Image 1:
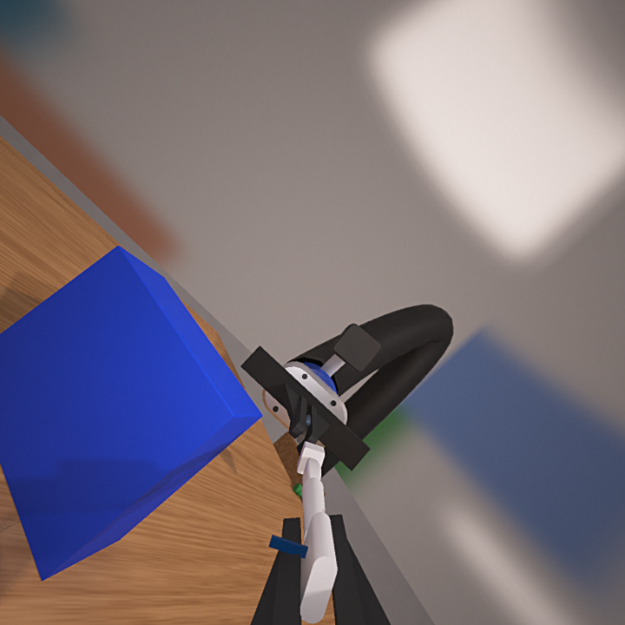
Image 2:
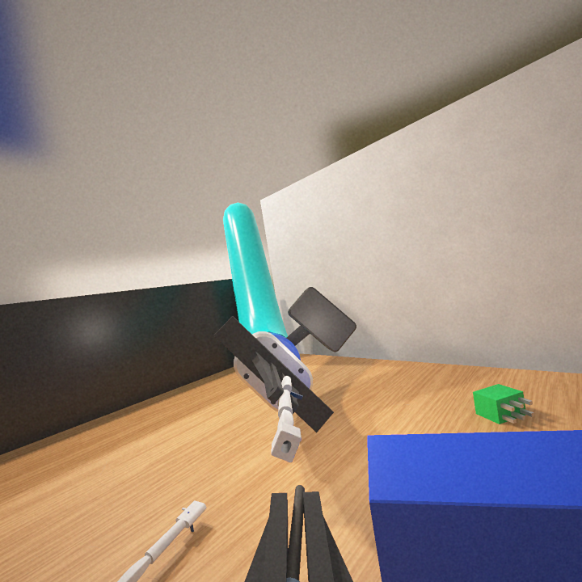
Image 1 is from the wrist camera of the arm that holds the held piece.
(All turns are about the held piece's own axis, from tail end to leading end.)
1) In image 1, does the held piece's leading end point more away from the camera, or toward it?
away
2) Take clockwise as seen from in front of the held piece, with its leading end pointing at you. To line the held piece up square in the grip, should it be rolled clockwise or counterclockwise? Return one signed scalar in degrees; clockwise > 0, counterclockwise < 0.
21
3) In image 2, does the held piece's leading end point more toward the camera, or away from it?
toward
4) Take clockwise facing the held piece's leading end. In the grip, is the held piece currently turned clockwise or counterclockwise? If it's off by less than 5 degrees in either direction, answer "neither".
counterclockwise
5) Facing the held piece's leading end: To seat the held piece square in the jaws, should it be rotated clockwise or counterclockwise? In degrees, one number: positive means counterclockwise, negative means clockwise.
-21
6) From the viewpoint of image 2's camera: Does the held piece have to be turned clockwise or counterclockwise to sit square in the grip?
clockwise
